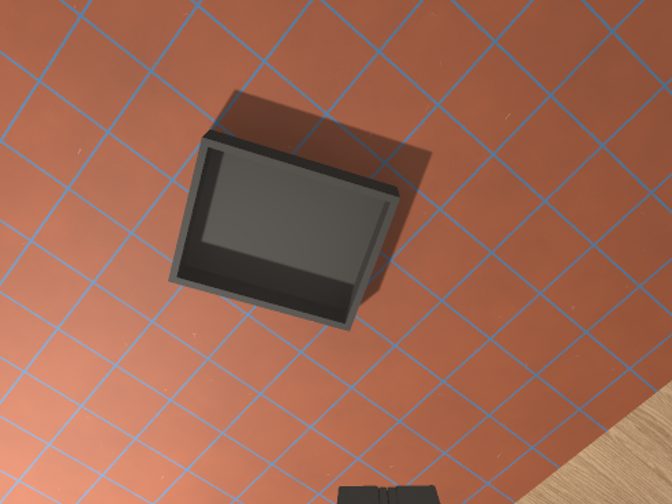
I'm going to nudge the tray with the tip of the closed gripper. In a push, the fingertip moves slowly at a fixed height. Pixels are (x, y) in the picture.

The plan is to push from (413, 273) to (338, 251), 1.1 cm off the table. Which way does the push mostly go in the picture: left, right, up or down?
left

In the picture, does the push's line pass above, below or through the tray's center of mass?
Through it

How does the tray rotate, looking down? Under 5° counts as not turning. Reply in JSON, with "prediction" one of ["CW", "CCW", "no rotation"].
{"prediction": "no rotation"}
